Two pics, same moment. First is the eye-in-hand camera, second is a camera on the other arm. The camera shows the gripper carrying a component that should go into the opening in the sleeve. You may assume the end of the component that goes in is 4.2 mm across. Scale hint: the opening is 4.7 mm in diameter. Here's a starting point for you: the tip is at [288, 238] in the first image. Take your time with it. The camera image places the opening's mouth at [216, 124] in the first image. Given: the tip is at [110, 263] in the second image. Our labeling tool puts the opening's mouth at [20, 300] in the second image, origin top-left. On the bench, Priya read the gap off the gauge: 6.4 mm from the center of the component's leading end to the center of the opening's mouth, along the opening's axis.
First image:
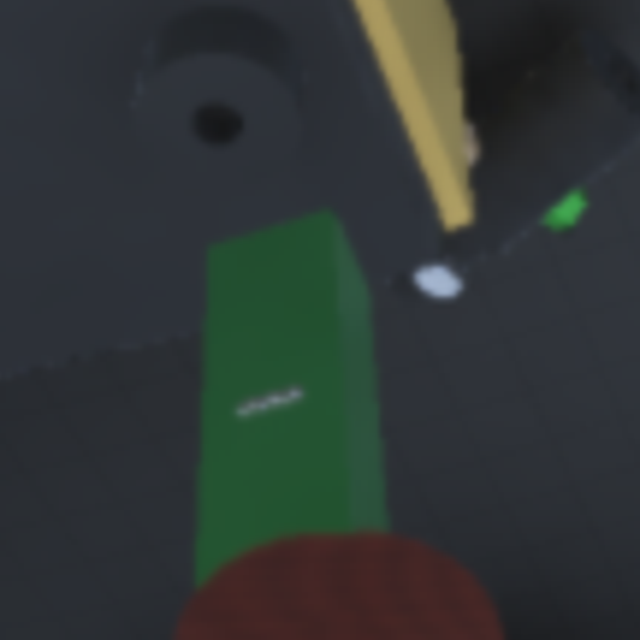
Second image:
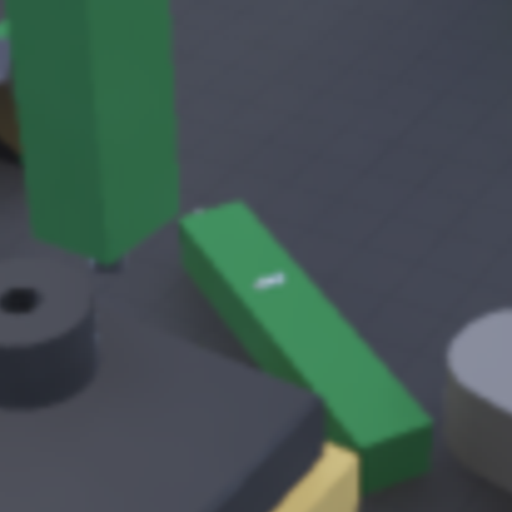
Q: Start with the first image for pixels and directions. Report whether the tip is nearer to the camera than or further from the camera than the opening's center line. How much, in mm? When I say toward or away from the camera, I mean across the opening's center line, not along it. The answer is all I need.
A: further, 7.7 mm
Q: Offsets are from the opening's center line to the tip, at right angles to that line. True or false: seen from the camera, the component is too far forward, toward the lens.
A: False
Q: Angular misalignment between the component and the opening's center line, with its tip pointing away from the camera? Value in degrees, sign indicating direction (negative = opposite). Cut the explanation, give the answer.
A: 2
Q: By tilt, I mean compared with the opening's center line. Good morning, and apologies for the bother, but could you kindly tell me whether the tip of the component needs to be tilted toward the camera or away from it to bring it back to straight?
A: Toward
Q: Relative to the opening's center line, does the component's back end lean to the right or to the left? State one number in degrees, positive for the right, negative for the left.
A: 2
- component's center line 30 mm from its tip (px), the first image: [293, 458]
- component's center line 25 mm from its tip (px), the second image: [90, 31]
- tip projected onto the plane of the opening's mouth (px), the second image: [115, 313]
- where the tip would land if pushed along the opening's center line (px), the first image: [290, 197]
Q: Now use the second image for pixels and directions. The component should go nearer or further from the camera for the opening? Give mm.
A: Further, 4.4 mm.
